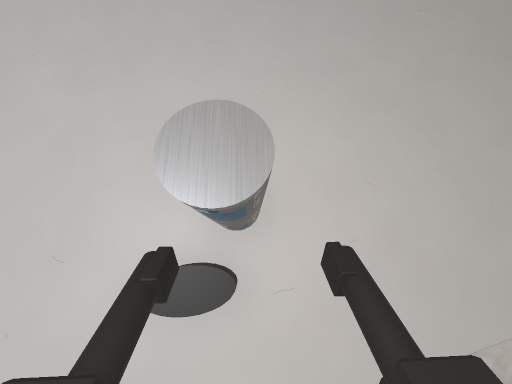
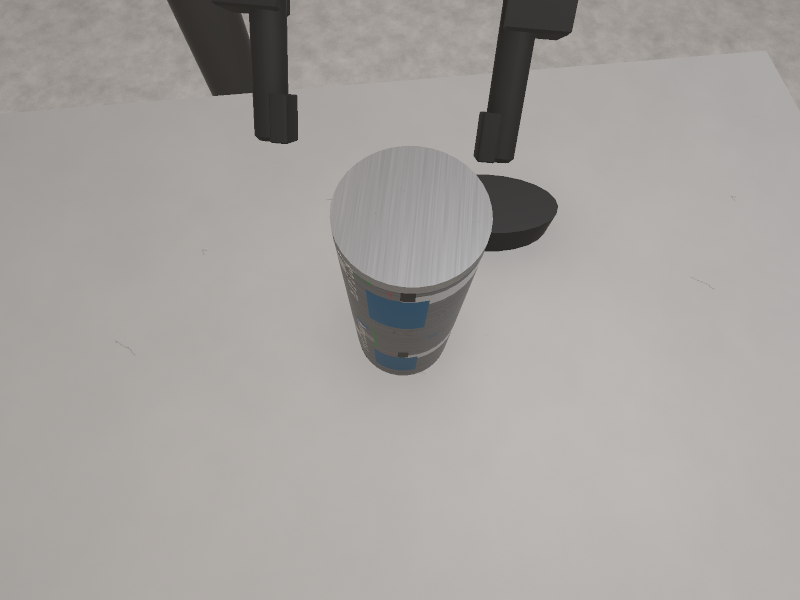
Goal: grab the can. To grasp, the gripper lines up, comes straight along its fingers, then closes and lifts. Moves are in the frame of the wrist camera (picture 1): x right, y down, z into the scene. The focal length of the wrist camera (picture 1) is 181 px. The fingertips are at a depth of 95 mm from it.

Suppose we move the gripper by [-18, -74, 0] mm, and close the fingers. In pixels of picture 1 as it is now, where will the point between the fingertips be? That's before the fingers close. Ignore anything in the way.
[216, 115]

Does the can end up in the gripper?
Yes
